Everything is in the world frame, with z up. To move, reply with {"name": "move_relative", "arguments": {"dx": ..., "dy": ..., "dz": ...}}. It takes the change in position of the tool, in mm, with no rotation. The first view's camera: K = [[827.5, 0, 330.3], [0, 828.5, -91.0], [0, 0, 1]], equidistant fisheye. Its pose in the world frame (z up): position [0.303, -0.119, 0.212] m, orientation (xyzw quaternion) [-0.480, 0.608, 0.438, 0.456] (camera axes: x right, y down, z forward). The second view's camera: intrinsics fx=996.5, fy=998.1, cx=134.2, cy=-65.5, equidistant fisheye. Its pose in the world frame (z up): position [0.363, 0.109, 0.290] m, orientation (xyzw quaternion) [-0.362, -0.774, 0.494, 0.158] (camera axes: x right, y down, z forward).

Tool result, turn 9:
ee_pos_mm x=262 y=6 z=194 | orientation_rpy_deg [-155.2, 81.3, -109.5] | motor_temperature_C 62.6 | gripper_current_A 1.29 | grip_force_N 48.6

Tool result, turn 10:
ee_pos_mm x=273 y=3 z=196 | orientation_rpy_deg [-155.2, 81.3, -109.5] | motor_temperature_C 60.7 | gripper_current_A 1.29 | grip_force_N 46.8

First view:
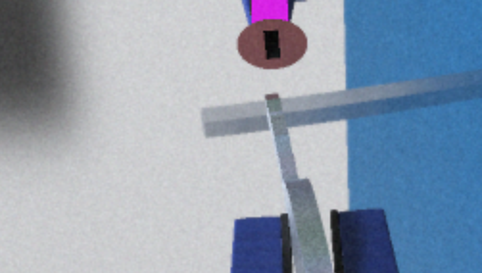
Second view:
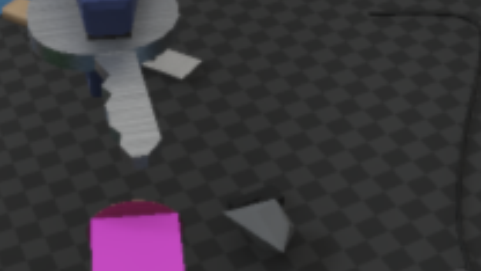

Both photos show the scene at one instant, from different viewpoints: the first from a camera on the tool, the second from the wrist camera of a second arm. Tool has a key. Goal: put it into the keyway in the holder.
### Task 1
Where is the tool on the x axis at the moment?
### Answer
273 mm
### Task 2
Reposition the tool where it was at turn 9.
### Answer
{"name": "move_relative", "arguments": {"dx": -11, "dy": 3, "dz": -2}}
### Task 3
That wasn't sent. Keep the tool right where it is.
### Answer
{"name": "move_relative", "arguments": {"dx": 0, "dy": 0, "dz": 0}}
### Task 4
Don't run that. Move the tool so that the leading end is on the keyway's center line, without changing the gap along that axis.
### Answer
{"name": "move_relative", "arguments": {"dx": 1, "dy": -1, "dz": 0}}
